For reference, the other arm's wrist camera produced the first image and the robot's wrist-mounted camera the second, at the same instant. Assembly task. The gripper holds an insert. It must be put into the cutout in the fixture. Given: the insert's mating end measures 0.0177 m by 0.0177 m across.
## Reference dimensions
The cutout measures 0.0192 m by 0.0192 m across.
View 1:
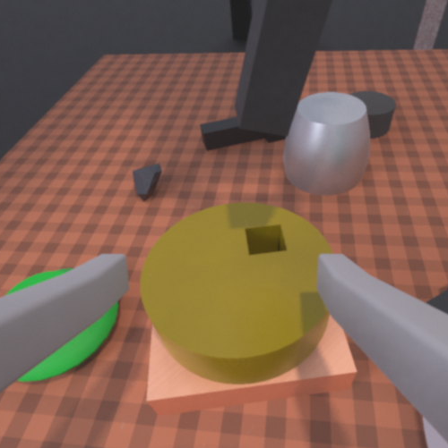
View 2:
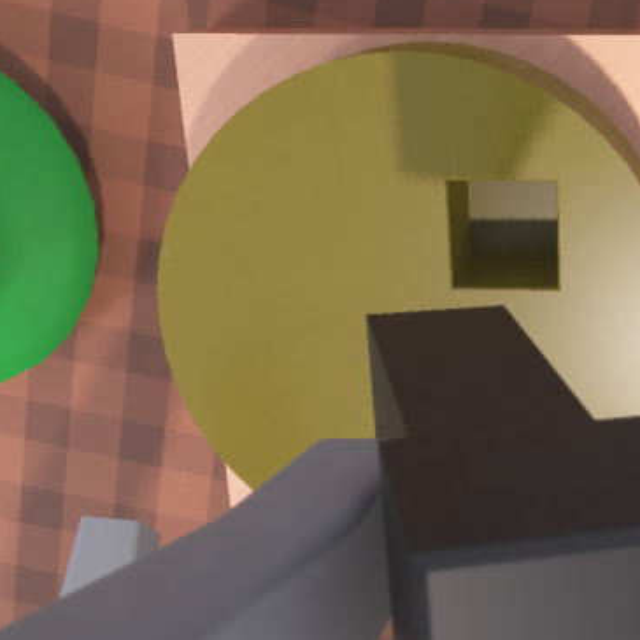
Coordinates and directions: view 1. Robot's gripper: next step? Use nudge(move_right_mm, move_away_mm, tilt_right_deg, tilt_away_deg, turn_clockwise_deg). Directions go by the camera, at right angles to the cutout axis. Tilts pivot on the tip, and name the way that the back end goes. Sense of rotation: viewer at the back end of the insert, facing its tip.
nudge(0.5, 4.8, -16, -3, 0)
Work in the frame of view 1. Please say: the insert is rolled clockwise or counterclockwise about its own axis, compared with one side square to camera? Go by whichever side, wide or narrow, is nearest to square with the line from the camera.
Counterclockwise
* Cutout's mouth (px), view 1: (265, 238)
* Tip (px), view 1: (260, 120)
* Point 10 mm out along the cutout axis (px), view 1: (264, 224)
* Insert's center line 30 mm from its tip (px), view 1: (284, 27)
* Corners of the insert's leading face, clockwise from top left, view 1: (234, 105), (279, 113), (287, 136), (239, 128)
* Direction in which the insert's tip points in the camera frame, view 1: [-0.23, 0.67, 0.70]
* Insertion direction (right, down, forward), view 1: [0.05, 0.65, 0.76]
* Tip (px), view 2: (439, 375)
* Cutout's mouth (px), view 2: (503, 235)
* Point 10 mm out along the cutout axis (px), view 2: (497, 247)
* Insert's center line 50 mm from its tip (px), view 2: (509, 517)
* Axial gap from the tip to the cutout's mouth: 67.7 mm
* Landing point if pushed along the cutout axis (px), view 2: (498, 261)
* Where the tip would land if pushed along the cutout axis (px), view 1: (264, 245)
